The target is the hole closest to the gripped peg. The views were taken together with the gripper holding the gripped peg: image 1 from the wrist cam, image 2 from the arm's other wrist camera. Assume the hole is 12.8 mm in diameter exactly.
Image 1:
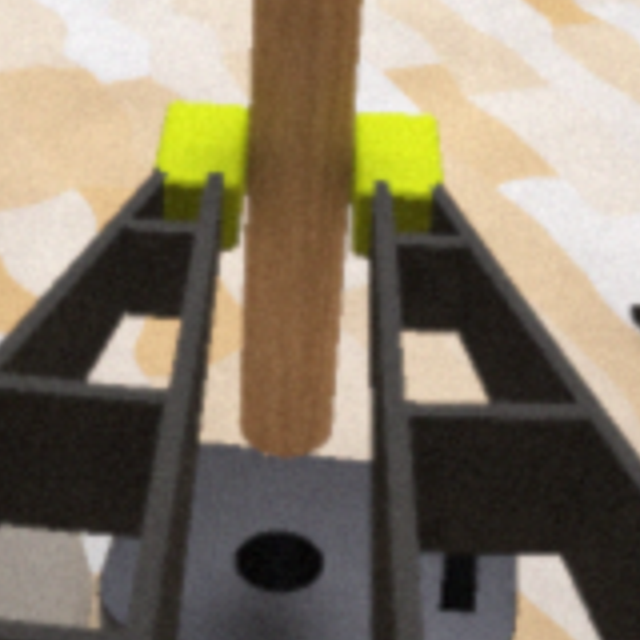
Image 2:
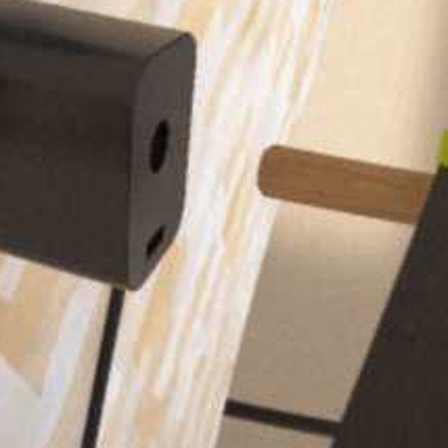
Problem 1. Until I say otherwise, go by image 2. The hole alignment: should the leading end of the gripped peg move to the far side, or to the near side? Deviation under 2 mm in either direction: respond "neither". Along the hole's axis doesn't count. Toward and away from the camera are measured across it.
neither

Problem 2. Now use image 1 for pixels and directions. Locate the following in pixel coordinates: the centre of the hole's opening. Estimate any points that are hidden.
(278, 561)

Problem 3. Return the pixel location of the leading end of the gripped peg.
(285, 435)

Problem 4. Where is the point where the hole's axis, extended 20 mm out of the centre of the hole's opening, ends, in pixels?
(284, 460)

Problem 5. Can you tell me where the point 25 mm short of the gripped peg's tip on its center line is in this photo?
(293, 285)

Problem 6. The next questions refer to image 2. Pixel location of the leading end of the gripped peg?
(261, 168)

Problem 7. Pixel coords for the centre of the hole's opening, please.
(159, 146)

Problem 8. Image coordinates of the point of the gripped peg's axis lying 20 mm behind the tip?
(348, 186)

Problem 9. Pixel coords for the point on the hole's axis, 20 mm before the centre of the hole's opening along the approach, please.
(242, 164)

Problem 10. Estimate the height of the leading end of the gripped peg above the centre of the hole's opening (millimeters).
24.5

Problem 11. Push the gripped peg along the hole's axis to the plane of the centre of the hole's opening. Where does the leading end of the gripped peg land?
(159, 146)

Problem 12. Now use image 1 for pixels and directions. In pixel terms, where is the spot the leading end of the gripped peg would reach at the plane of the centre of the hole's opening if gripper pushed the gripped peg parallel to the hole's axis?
(278, 560)

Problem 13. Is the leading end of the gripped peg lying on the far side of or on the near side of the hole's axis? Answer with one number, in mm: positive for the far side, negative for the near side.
+0.1
